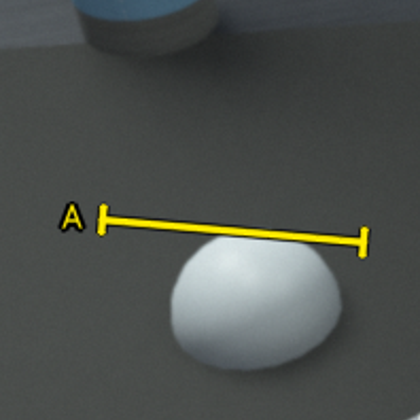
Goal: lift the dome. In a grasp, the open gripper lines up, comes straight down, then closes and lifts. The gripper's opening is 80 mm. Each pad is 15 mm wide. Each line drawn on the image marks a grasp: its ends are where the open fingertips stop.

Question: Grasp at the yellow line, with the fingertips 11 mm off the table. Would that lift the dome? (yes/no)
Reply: no
